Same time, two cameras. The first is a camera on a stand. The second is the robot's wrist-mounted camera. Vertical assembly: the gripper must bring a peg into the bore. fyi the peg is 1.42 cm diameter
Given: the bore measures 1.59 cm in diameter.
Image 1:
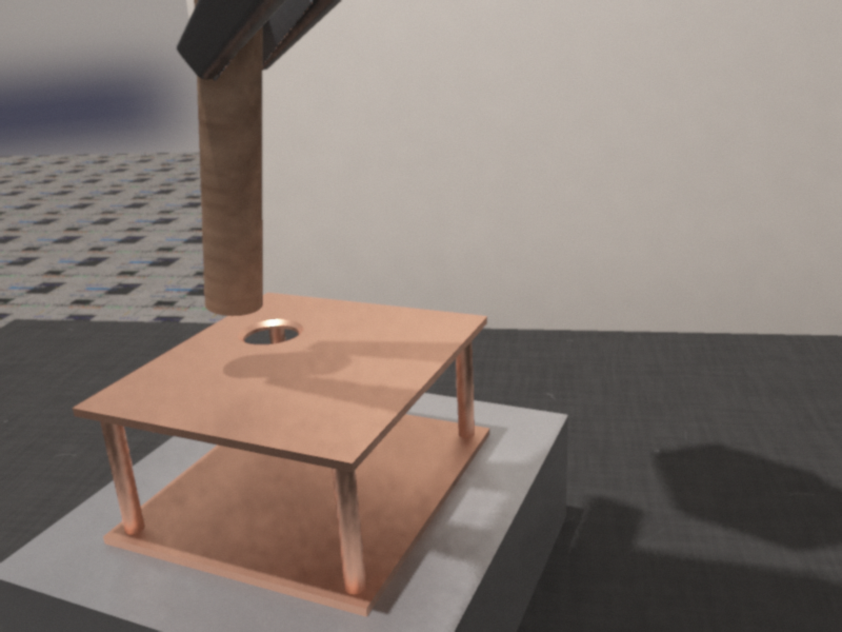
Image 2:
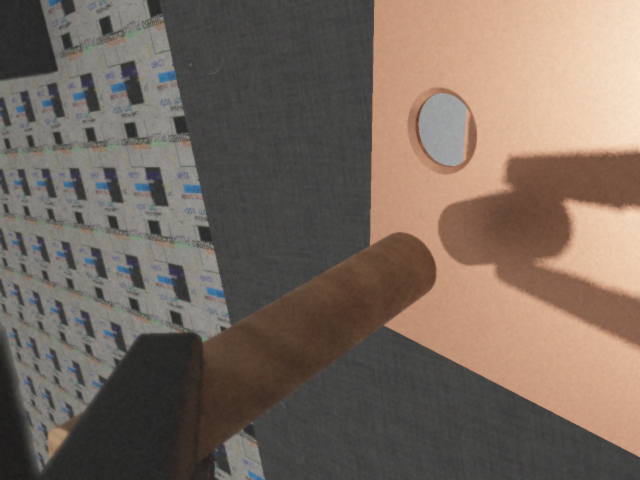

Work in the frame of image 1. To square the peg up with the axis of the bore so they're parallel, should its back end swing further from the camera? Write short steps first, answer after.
If it were straight, the peg would be seen about 71° from end-on
It's seen about 65° from end-on
Its back end leans 71 - 65 = 6° nearer to the camera, so its tip points further from the camera
Answer: yes
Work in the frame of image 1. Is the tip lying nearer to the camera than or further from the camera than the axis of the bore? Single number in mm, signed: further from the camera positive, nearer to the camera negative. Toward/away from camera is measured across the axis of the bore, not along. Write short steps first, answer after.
Image 1: tip at x=234, y=304, bore at x=270, y=331
Image 2: tip at x=406, y=264, bore at x=440, y=131
Let g be the gap along the axis, d the offset away from image 1's camera, and s the offset to the right in image 1
s ≈ -8.5 mm
In image 1 it looks 8.1 mm out along the axis: 0.93 g + 0.37 d + 0.01 s = 8.1
In image 2 it looks 23.9 mm across the axis (down is positive): -0.97 d - 0.23 s = 23.9
Solving: g = 17.8 mm, d = -22.6 mm
Answer: -22.6
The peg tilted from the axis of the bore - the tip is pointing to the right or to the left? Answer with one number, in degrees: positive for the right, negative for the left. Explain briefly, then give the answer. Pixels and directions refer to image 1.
Tip at x=234, y=304
50 mm back along its center line: x=230, y=100
If it were straight, that would be at x=204, y=97
The difference has a component of 25.8 px to the right
At about 4.55 px/mm, that's 25.8 / 4.55 = 5.7 mm
Its back end leans asin(5.7 / 50) = 7° that way, so its tip points to the left
Answer: -7
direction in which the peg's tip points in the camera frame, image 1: [-0.08, 0.90, 0.42]
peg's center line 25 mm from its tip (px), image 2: x=330, y=314
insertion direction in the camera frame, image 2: [0.74, -0.29, 0.61]
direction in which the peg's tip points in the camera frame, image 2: [0.63, -0.33, 0.70]
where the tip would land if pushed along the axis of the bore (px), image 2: x=459, y=239
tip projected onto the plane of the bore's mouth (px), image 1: x=243, y=368
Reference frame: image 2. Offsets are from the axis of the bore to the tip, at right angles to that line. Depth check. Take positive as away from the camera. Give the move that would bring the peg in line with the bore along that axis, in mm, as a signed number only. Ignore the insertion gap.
-6.0
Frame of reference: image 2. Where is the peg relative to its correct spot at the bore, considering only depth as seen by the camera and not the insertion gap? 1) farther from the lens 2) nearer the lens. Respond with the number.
1
